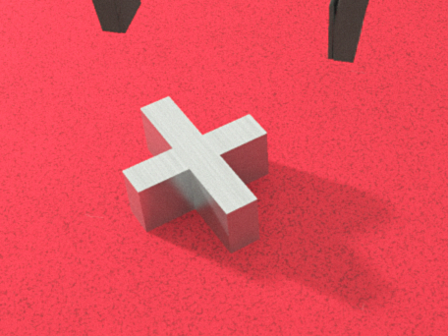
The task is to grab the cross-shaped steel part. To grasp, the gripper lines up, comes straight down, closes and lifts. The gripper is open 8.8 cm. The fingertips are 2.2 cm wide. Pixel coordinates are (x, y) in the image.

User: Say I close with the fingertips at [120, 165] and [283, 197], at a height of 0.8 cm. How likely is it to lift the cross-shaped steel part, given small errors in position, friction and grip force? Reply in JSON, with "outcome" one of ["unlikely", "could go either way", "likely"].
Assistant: {"outcome": "likely"}
